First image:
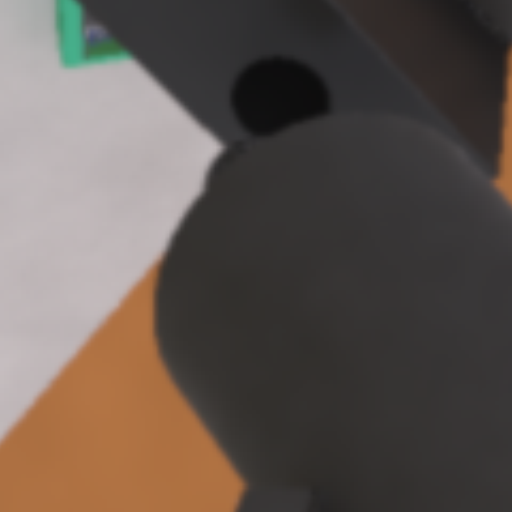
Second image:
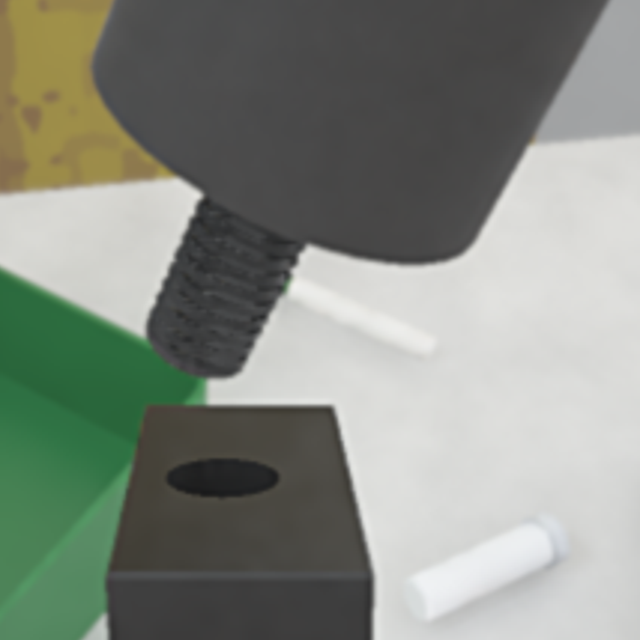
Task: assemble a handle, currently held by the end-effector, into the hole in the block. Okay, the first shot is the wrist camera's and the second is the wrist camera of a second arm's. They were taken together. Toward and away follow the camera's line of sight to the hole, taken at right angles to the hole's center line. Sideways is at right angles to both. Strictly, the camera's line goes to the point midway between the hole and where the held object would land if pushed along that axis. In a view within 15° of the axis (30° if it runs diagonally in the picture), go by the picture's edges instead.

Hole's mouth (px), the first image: (281, 101)
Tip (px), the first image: (249, 178)
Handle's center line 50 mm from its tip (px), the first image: (470, 448)
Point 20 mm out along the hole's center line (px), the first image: (250, 195)
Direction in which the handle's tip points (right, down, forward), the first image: [-0.50, -0.40, 0.77]
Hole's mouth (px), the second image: (222, 477)
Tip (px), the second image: (194, 346)
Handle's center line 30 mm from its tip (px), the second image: (338, 39)
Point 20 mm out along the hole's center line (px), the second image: (221, 264)
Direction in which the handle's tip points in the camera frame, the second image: [-0.38, 0.70, 0.60]
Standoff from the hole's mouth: 13 mm
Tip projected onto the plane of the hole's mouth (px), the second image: (195, 480)
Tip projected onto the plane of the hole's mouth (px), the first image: (268, 119)
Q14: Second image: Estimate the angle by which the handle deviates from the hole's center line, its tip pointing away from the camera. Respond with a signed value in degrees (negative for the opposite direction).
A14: 20
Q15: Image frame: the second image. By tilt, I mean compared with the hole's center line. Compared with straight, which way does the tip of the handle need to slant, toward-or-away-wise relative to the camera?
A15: Toward the camera
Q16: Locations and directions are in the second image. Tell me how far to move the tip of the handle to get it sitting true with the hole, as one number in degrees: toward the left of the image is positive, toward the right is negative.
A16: -22°
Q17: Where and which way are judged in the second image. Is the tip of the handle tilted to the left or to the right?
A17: The tip is tilted to the left.
